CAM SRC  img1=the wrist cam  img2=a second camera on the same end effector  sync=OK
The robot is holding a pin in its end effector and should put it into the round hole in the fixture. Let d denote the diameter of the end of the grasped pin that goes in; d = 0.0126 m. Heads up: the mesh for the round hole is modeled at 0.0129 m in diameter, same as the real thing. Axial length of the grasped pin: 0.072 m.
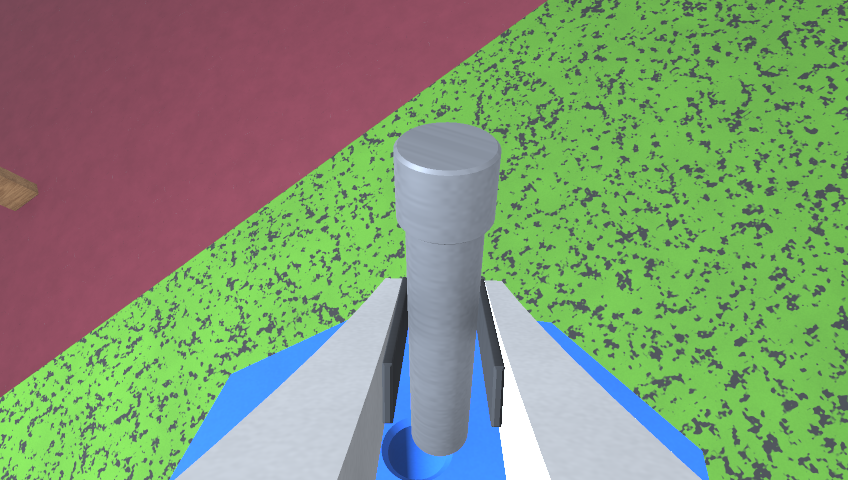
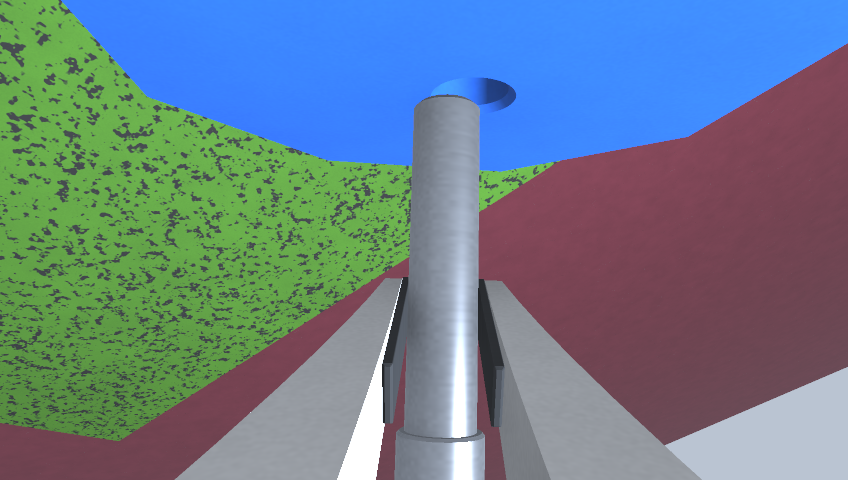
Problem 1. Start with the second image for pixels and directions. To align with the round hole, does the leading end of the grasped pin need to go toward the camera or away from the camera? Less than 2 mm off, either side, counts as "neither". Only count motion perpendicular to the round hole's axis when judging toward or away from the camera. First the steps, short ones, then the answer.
The second image: tip at (446, 106), round hole at (473, 97)
The first image: tip at (439, 432), round hole at (417, 447)
Let g be the gap along the axis, d the offset away from the second image's camera, and s the offset to the right in the second image
s ≈ -4.9 mm
In the second image it looks 1.6 mm out along the axis: 0.91 g + 0.42 d + 0.01 s = 1.6
In the first image it looks 3.1 mm out along the axis: 0.51 g + 0.86 d + 0.03 s = 3.1
Solving: g = 0.1 mm, d = 3.7 mm
Final answer: Toward
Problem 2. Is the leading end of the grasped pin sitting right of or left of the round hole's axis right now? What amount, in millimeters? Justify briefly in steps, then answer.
Tip at (446, 106), round hole at (473, 97)
Gap along the axis ≈ 0.2 mm
Pushed straight in, it lands at (446, 105)
Its miss has a component of 26.1 px left
Scale that way ≈ 5.35 px/mm
Offset = 26.1 / 5.35 = 4.9 mm
Final answer: Left, 4.9 mm
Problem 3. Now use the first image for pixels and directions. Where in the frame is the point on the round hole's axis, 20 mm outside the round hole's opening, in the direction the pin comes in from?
(416, 391)
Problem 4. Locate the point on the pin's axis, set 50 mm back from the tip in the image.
(444, 261)
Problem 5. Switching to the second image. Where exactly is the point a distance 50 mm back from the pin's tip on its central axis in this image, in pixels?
(441, 375)
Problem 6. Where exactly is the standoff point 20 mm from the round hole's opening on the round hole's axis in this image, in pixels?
(471, 203)
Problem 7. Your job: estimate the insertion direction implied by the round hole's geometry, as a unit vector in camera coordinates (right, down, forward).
[0.03, -0.98, 0.17]
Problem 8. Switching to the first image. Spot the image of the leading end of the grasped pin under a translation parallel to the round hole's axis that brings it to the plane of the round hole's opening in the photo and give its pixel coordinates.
(439, 432)
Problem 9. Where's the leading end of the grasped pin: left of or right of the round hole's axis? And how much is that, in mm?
Right, 4.9 mm
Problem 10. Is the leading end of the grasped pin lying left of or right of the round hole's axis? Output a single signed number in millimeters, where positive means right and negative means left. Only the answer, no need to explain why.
4.9
